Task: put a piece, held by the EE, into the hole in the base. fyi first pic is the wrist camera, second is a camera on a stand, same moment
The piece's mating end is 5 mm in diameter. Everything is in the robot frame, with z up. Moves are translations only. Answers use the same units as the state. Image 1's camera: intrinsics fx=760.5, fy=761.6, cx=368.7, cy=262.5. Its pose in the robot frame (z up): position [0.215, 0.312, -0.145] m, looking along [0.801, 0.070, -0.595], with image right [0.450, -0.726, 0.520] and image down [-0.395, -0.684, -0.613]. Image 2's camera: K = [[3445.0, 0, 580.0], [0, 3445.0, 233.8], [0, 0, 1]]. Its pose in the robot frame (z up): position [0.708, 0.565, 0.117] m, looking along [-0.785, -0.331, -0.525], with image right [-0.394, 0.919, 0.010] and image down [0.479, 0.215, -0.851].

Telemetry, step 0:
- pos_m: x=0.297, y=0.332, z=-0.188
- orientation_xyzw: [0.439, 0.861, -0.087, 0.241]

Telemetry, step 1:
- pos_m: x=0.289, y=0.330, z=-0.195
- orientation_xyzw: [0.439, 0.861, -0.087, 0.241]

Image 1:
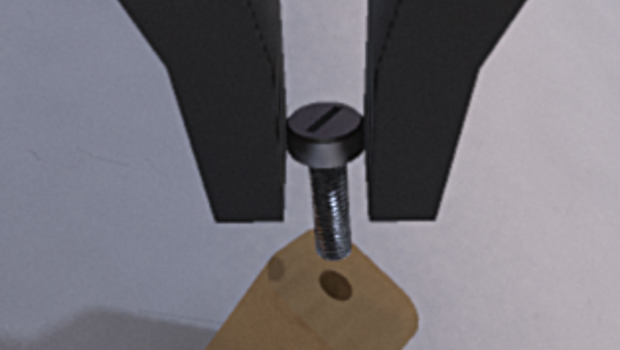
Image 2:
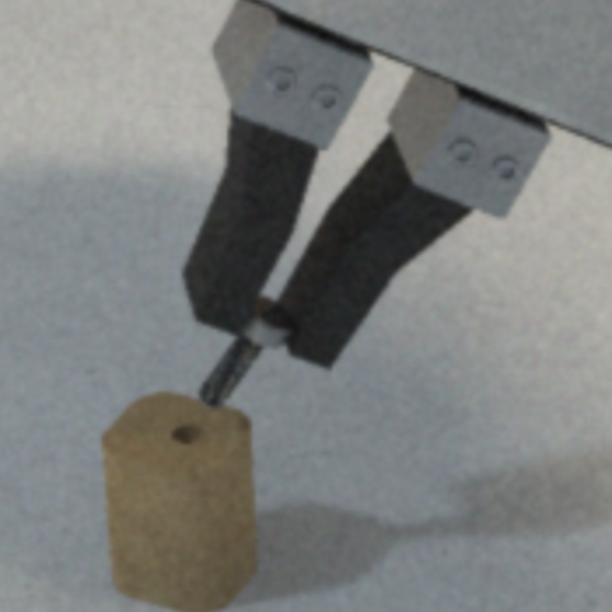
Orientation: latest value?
[0.439, 0.861, -0.087, 0.241]
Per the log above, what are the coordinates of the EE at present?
x=0.289, y=0.330, z=-0.195
